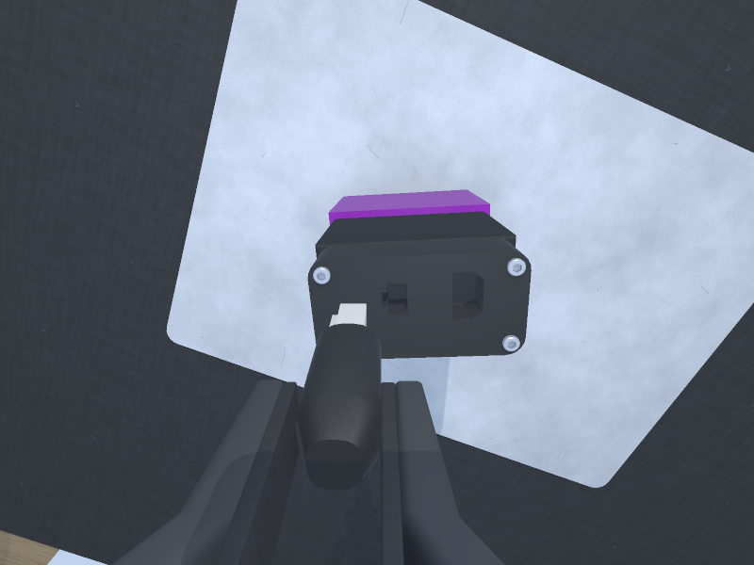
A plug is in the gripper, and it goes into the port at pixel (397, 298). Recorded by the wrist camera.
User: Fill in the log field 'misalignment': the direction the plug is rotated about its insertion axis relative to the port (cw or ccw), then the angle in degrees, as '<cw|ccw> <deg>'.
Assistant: cw 3

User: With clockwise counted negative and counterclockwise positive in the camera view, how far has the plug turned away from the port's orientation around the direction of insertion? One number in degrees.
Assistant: -3°

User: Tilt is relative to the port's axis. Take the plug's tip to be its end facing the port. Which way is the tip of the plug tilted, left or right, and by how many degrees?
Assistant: Left, 2 degrees

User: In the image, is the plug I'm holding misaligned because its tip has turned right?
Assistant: No

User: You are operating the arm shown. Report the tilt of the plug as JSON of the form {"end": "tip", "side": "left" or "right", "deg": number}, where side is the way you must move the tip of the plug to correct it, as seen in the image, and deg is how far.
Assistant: {"end": "tip", "side": "right", "deg": 2}

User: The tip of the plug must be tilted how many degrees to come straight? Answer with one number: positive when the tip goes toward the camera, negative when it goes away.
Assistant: -3°

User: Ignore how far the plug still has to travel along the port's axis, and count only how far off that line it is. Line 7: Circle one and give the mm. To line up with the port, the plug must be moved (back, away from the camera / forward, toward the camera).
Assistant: Back, away from the camera, 8.6 mm

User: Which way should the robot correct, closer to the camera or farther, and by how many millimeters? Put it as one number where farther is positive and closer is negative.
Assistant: +8.6 mm

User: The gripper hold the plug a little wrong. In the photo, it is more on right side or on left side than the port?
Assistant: Left side
